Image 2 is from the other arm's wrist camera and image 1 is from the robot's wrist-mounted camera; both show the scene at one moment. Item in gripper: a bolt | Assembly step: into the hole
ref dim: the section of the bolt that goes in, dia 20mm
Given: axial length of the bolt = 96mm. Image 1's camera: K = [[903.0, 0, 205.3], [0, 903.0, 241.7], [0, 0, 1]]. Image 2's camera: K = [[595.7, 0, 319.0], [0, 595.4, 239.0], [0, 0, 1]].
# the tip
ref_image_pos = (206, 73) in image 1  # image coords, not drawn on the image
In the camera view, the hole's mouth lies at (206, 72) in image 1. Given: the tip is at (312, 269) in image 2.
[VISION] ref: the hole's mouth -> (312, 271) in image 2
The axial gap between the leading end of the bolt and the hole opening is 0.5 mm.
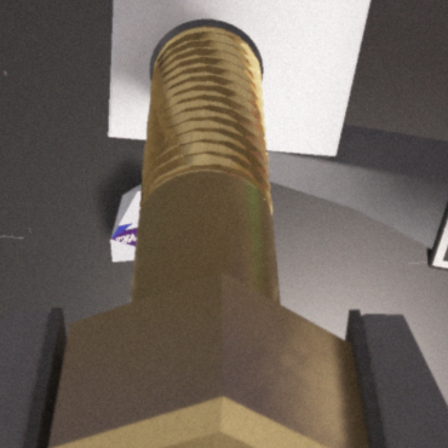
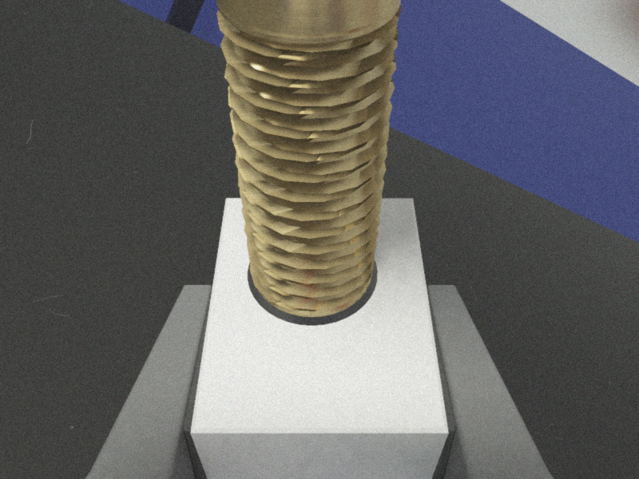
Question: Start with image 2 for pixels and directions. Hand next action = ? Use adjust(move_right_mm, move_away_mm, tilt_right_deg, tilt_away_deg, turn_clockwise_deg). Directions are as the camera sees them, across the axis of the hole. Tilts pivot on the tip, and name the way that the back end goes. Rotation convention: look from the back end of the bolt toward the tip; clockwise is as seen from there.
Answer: adjust(0.0, 0.0, 0, 0, 0)
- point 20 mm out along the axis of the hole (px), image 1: (206, 129)
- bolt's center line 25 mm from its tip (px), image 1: (206, 147)
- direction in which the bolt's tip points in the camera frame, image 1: [0.00, -0.62, 0.78]
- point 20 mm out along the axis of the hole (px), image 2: (311, 178)
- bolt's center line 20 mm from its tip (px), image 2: (311, 176)
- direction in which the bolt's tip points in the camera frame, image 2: [0.00, 0.67, 0.74]
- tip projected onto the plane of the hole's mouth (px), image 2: (312, 271)
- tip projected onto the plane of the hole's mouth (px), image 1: (206, 72)
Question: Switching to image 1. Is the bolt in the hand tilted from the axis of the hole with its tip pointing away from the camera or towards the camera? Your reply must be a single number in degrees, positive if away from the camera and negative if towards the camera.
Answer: 0
